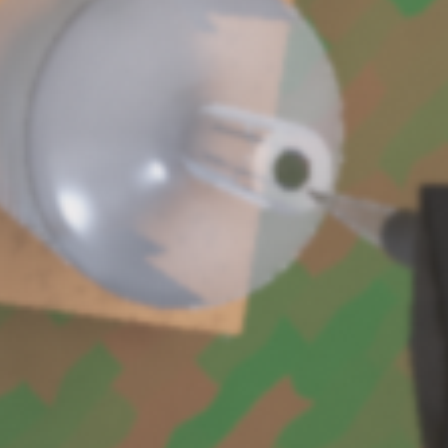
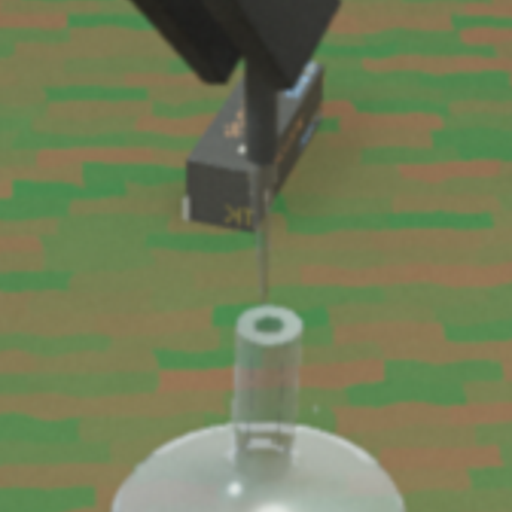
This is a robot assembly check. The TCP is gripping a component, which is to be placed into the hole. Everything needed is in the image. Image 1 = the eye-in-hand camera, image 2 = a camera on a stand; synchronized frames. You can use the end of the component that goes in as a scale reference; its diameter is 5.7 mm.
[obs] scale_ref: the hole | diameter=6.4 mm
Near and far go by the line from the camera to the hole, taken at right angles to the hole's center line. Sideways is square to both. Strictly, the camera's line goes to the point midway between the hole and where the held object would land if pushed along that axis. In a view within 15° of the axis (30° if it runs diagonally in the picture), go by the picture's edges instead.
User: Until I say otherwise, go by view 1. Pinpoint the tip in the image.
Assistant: (309, 192)
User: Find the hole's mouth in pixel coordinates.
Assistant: (292, 169)
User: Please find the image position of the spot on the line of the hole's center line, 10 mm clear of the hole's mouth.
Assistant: (318, 179)
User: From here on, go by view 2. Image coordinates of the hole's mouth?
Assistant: (269, 325)
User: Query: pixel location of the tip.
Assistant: (263, 305)
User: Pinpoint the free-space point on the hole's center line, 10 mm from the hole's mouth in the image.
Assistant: (271, 285)
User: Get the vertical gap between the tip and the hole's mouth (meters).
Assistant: 0.0064
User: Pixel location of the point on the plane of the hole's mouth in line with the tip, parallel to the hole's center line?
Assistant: (262, 330)
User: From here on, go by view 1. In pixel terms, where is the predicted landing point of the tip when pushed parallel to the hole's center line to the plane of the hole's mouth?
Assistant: (293, 186)
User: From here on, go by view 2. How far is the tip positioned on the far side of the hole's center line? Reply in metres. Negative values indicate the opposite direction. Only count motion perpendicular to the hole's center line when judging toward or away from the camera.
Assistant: -0.0020
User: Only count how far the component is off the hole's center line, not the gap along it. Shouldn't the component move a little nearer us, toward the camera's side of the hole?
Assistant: No
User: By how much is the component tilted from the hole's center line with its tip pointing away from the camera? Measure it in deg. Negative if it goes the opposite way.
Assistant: -2
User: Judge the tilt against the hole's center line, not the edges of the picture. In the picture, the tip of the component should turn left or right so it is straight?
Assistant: left
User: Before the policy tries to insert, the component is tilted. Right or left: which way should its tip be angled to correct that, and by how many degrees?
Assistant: Left, 3 degrees
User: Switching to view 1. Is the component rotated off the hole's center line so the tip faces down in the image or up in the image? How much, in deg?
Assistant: 1° up
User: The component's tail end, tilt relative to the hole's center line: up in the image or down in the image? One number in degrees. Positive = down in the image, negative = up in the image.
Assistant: 1
